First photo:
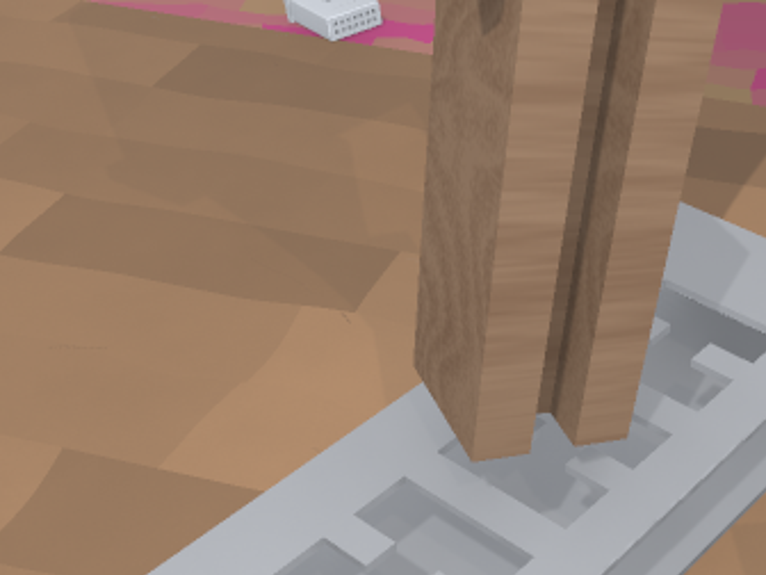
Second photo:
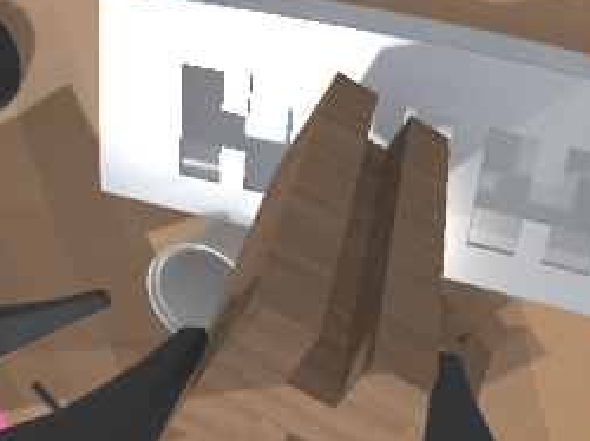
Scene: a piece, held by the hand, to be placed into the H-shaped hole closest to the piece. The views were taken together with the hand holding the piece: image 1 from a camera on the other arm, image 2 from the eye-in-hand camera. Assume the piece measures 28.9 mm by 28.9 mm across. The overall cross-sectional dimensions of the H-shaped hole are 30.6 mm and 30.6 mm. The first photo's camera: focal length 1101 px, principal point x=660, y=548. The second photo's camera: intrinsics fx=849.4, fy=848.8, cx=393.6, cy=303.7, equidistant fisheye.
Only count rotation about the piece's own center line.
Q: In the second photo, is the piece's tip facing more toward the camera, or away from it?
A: Away
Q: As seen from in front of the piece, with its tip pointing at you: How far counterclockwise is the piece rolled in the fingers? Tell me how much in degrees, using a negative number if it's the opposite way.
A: 30.3
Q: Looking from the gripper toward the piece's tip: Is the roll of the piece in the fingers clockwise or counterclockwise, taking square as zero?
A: Clockwise
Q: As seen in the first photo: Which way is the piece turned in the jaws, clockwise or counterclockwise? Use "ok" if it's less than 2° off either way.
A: Clockwise
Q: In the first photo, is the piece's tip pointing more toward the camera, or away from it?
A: Away
